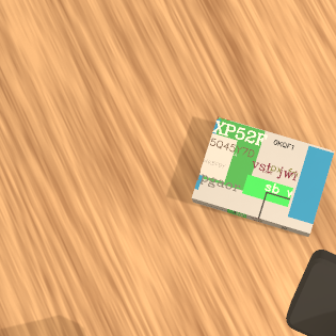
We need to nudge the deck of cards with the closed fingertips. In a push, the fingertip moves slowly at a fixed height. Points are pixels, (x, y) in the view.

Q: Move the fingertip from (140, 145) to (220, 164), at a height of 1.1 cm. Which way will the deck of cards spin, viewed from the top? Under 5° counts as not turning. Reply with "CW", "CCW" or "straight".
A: straight

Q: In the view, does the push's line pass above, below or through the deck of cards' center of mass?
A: Through it

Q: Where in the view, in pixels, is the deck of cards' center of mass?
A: (263, 176)

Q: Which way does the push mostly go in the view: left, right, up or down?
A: right
